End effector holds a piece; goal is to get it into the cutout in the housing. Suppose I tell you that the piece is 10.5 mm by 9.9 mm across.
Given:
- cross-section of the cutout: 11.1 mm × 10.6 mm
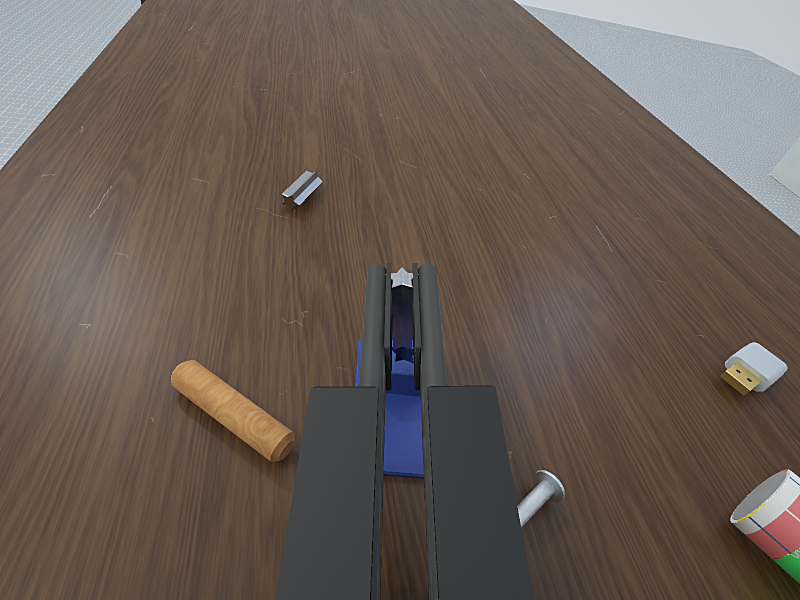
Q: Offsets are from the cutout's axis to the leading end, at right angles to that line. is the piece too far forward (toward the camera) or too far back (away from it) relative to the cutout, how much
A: too far forward, 2.4 mm
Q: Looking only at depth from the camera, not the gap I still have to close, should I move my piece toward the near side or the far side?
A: Toward the far side.
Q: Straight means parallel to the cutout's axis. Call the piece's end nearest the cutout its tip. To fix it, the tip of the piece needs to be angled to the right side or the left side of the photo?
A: It needs to be angled to the left side.
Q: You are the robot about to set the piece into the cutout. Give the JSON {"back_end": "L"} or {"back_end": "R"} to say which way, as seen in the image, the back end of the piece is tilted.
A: {"back_end": "L"}
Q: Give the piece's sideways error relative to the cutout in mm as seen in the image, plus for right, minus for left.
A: -1.8 mm
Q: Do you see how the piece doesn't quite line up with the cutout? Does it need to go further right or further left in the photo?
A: It needs to go further right.
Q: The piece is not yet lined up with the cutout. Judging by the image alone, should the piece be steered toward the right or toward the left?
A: Toward the right
